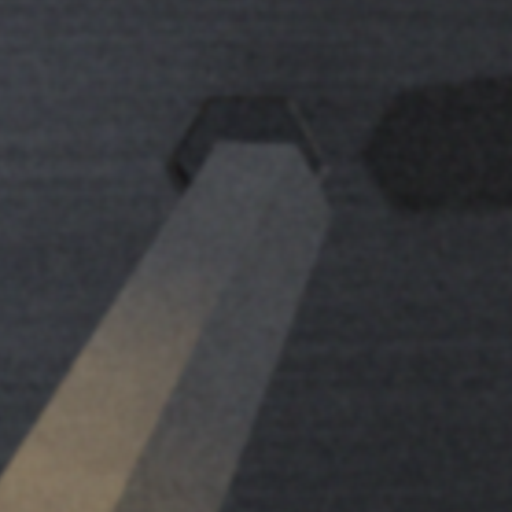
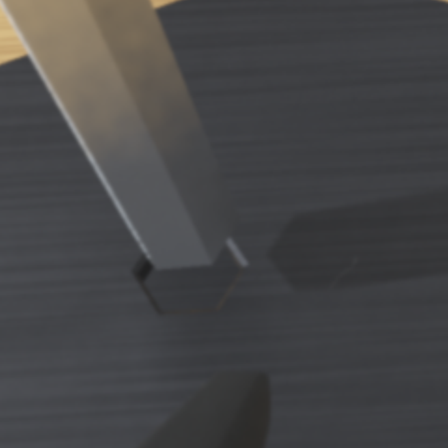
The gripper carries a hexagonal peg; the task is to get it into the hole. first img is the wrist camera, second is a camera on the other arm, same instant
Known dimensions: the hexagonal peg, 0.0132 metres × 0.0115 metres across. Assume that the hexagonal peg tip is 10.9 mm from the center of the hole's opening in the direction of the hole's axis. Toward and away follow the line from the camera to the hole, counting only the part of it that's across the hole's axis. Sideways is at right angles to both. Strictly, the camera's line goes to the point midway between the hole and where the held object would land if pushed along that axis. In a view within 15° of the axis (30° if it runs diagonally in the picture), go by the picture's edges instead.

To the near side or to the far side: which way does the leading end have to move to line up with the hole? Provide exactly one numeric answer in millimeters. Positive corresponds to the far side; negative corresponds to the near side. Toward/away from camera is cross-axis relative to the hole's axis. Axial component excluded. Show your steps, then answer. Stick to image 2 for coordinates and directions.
Image 2: leading end at (186, 226), hole at (189, 267)
Image 1: leading end at (256, 209), hole at (248, 168)
Let g be the gap along the axis, d the offset away from image 2's camera, and s the offset to the right in image 2
s ≈ 1.3 mm
In image 2 it looks 4.7 mm out along the axis: 0.51 g + 0.86 d - 0.01 s = 4.7
In image 1 it looks 3.1 mm out along the axis: 0.27 g - 0.81 d - 0.52 s = 3.1
Solving: g = 10.9 mm, d = -1.0 mm
=> +1.0
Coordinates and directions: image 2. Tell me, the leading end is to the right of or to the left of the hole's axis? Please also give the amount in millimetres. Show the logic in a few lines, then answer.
Leading end at (186, 226), hole at (189, 267)
Gap along the axis ≈ 10.9 mm
Pushed straight in, it lands at (201, 270)
Its miss has a component of 10.3 px right
Scale that way ≈ 7.91 px/mm
Offset = 10.3 / 7.91 = 1.3 mm
=> 1.3 mm right
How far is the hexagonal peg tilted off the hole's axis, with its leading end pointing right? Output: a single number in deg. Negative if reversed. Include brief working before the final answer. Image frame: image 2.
Leading end at (186, 226)
30 mm back along its center line: (108, 68)
If it were straight, that would be at (132, 66)
The difference has a component of 23.0 px left
At about 10.52 px/mm, that's 23.0 / 10.52 = 2.2 mm
Its tail end leans asin(2.2 / 30) = 4° that way, so its leading end points right
=> +4
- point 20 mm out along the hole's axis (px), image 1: (228, 236)
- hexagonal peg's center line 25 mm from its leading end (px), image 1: (204, 310)
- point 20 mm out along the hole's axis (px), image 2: (158, 181)
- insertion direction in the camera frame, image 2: [0.00, 0.48, 0.88]
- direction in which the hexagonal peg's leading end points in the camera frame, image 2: [0.08, 0.47, 0.88]
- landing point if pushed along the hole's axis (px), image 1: (265, 173)
